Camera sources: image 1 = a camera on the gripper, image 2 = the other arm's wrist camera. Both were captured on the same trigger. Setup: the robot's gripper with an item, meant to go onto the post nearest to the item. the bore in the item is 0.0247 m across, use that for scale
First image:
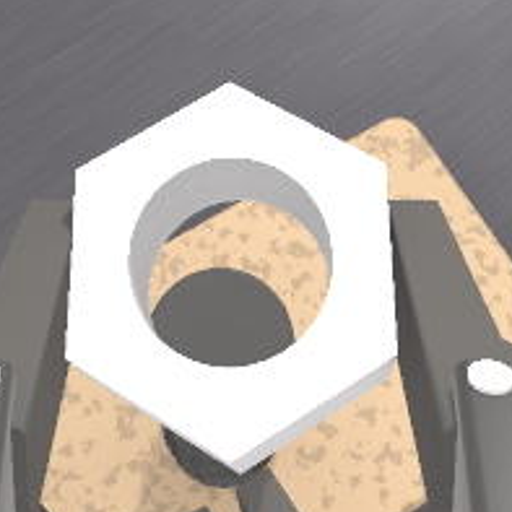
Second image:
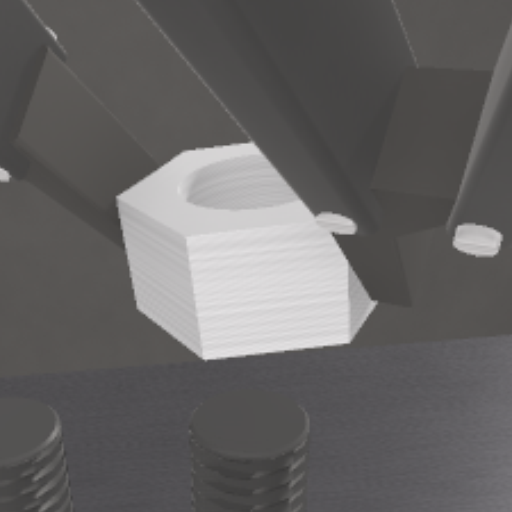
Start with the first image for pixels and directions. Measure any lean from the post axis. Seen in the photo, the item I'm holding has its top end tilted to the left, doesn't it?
Yes
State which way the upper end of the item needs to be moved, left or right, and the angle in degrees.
Right, 4 degrees
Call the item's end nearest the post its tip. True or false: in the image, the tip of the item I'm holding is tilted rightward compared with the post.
True
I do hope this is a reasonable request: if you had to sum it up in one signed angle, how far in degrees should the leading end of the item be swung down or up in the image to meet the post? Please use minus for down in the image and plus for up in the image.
-5°
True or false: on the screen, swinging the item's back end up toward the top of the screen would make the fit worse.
False
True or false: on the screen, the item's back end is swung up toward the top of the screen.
False
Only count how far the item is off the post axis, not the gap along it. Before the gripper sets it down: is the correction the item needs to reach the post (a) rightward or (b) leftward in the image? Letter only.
b
